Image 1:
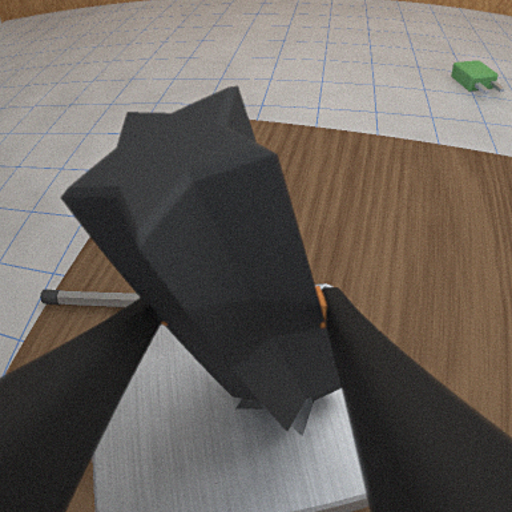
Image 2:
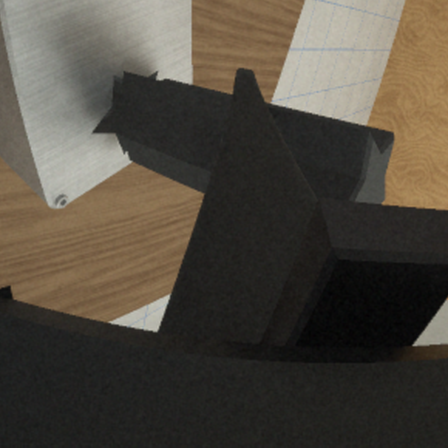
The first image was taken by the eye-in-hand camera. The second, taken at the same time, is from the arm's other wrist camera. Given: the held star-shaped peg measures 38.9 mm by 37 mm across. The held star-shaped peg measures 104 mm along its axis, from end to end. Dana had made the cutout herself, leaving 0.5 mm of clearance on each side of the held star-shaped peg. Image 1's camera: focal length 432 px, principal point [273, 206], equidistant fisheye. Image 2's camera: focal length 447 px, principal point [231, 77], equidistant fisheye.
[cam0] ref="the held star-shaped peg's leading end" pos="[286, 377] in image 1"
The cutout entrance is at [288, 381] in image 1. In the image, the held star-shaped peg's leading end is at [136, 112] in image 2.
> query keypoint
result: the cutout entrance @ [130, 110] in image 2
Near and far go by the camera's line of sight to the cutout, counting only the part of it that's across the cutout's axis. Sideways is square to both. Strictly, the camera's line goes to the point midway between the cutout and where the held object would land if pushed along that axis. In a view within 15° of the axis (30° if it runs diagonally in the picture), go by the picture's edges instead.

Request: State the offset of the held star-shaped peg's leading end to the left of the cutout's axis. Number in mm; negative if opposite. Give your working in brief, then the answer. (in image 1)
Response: Leading end at [286, 377], cutout at [288, 381]
Gap along the axis ≈ 3.5 mm
Pushed straight in, it lands at [287, 381]
Its miss has a component of 1.5 px to the left
Scale that way ≈ 2.81 px/mm
Offset = 1.5 / 2.81 = 0.5 mm
=> 0.5
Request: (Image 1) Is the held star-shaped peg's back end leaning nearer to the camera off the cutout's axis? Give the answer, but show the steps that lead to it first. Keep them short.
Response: Leading end at [286, 377]
50 mm back along its center line: [247, 309]
If it were straight, that would be at [283, 301]
The difference has a component of 5.2 px nearer to the camera
At about 3.28 px/mm, that's 5.2 / 3.28 = 1.6 mm
Its back end leans asin(1.6 / 50) = 2° that way, so its leading end points further from the camera
=> Yes
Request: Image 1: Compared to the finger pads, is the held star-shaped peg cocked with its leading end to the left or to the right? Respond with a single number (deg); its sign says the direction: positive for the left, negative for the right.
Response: -13
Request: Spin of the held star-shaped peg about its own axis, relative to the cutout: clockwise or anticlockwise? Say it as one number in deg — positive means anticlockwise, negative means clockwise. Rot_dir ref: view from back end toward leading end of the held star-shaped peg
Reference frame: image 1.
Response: -11
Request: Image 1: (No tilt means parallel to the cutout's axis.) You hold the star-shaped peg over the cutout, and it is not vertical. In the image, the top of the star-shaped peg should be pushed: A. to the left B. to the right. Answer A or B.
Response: B
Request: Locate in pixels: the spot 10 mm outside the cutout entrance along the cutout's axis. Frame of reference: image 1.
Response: [288, 370]
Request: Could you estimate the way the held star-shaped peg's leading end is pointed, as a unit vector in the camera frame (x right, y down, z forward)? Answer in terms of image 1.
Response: [0.22, 0.67, 0.70]
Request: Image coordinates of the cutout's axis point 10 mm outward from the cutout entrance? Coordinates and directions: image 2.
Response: [146, 120]
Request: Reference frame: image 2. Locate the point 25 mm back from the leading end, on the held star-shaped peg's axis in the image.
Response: [177, 127]
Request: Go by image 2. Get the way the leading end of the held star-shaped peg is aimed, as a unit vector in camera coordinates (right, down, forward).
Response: [-0.78, -0.16, 0.61]
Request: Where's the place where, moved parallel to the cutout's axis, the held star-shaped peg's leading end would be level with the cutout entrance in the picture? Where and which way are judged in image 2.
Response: [130, 109]
